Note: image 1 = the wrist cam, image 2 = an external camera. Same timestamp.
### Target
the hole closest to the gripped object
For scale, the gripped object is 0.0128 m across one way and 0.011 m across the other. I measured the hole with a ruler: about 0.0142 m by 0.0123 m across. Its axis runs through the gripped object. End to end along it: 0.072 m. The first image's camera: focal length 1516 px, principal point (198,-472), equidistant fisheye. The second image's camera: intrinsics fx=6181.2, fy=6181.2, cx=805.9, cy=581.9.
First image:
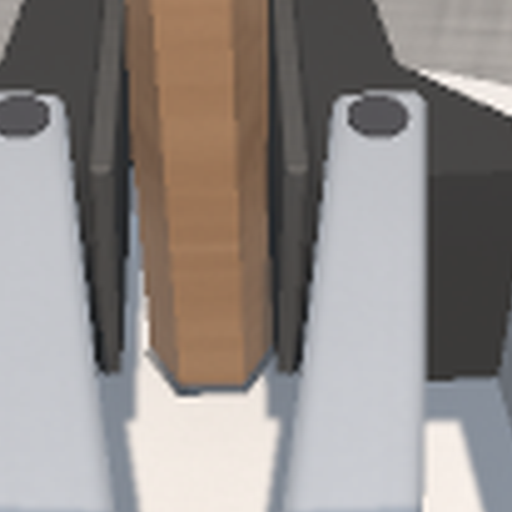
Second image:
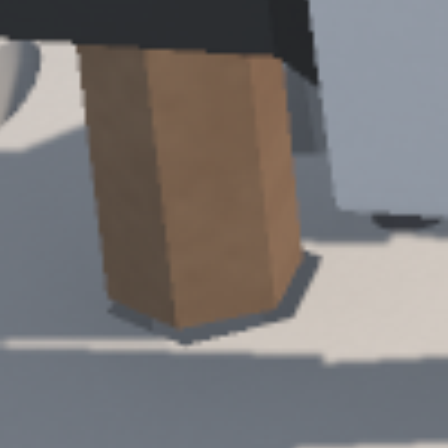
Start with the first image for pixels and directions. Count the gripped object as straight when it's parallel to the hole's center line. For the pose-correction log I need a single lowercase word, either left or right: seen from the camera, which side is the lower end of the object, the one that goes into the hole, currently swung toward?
left

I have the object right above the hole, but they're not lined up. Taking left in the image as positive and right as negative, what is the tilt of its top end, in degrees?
-2°

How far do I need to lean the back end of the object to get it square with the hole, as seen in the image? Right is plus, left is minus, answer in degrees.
-2°

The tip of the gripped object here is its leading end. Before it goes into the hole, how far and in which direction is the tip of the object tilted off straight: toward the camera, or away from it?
3° away from the camera

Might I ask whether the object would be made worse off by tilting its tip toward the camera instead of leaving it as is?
No

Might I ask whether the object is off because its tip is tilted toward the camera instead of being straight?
No
